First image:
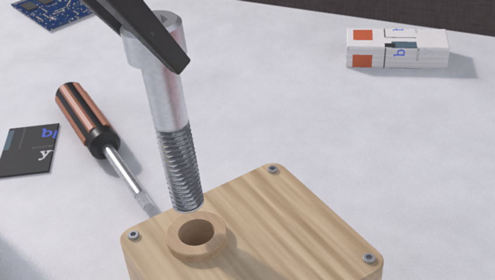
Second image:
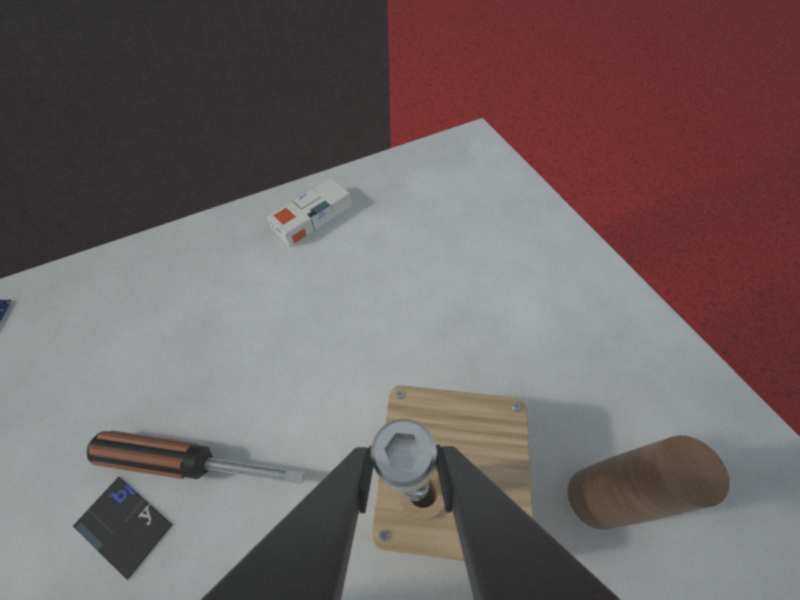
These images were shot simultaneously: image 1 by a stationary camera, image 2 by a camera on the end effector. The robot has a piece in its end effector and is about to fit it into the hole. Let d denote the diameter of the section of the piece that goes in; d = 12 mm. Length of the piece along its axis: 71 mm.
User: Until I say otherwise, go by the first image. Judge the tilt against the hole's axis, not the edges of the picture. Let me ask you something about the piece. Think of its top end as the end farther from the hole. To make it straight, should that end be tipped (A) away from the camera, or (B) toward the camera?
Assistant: B
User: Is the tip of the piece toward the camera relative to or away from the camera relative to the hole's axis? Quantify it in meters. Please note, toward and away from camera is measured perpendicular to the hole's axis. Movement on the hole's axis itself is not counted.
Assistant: 0.0037 m away
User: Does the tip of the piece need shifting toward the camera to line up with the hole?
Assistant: Yes
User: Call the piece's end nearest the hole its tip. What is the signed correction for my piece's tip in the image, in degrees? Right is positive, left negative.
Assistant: -2°
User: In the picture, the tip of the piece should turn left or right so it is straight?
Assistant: left
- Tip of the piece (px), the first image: (188, 203)
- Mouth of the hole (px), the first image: (196, 232)
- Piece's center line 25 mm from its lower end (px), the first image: (176, 147)
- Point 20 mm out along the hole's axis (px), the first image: (190, 191)
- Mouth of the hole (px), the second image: (422, 491)
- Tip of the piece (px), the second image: (414, 486)
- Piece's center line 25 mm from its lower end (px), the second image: (411, 476)
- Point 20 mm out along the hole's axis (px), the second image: (425, 485)
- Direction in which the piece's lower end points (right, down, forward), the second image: [0.08, 0.52, 0.85]
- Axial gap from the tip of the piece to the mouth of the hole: 0.0112 m
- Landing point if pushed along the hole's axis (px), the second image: (414, 489)
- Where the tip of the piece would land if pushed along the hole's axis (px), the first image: (191, 225)
